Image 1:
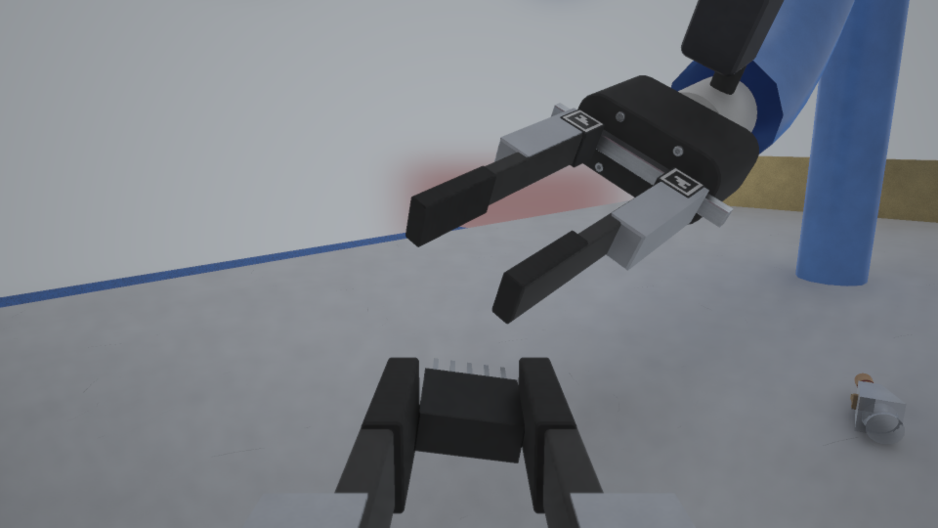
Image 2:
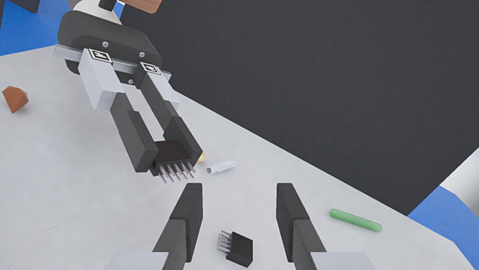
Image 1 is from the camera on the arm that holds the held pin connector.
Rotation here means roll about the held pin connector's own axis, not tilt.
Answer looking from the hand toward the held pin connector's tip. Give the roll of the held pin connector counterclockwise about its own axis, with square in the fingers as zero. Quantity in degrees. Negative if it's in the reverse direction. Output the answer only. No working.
-9
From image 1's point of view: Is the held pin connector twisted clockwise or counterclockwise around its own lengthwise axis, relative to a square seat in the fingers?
Clockwise
